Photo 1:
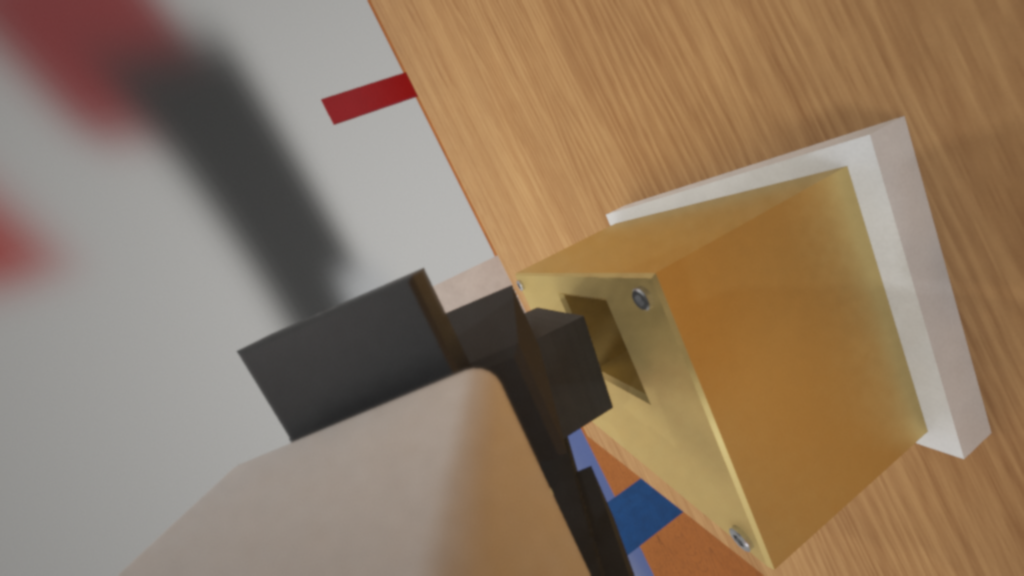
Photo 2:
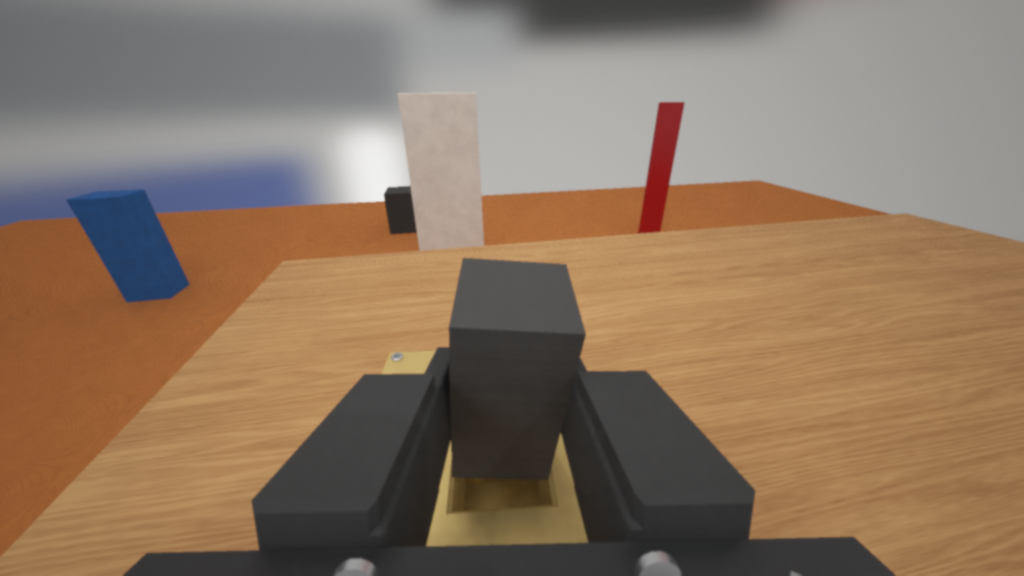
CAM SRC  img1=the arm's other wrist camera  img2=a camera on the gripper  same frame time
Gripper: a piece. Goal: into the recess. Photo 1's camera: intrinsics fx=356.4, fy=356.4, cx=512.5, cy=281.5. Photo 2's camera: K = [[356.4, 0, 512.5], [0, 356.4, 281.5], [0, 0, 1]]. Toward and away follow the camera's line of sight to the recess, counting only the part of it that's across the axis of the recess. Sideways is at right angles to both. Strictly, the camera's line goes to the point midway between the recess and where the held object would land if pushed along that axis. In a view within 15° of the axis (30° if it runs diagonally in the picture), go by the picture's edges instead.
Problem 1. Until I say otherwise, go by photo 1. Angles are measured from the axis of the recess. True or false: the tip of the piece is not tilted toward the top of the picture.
True

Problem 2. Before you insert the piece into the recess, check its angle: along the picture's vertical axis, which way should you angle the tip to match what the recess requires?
Up

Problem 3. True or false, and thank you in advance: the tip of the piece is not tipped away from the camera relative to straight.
False

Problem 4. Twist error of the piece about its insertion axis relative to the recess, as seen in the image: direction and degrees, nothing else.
clockwise 2°

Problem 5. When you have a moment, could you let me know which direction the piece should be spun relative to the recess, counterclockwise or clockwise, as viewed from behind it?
Counterclockwise

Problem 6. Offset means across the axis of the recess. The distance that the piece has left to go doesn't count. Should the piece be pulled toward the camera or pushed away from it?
pulled

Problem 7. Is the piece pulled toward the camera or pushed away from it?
pushed

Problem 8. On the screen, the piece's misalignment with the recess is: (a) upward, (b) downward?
(a) upward

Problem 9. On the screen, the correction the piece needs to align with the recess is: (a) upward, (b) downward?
(b) downward
